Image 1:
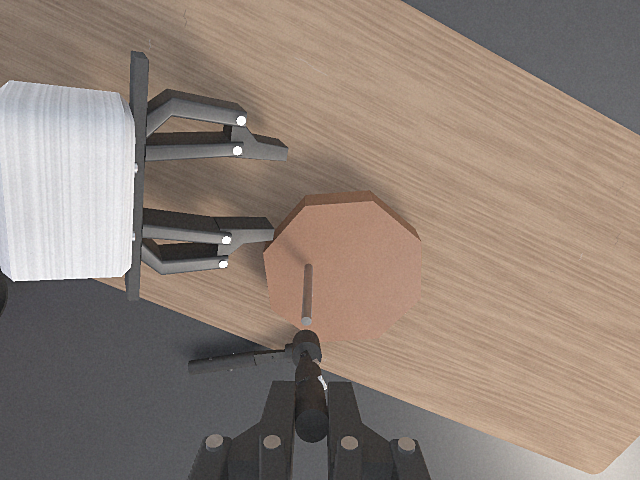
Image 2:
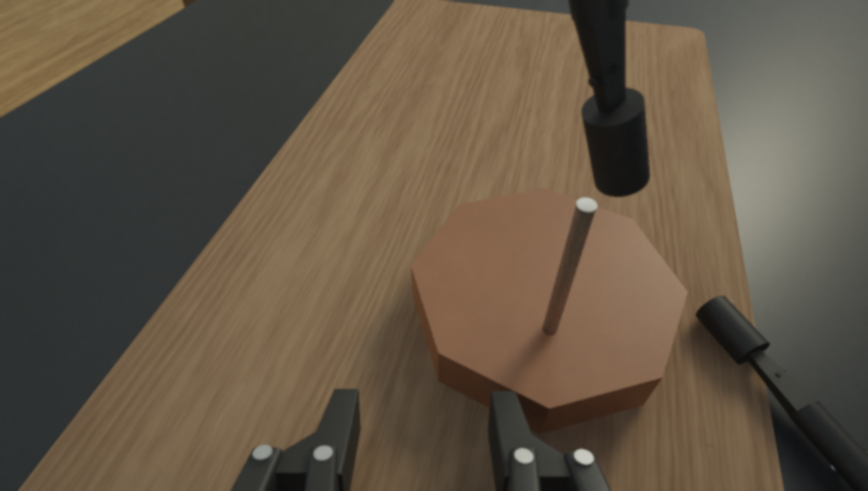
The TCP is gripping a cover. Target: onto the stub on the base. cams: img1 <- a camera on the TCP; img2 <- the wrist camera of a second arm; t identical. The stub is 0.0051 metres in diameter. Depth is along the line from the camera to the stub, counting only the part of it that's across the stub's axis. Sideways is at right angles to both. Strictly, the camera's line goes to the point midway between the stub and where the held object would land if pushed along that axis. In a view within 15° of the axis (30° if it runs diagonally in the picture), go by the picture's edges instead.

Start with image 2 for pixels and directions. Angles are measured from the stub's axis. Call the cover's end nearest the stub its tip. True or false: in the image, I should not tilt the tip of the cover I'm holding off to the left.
False
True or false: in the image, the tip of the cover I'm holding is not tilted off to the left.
True
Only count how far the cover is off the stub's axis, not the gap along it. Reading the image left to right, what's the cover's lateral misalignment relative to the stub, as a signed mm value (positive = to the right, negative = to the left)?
+6.0 mm
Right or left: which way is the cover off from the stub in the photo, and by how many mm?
Right, 6.0 mm
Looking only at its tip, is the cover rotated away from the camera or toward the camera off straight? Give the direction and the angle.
Away from the camera, 9°
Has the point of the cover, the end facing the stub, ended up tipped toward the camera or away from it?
Away from it
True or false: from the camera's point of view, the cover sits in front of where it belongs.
False
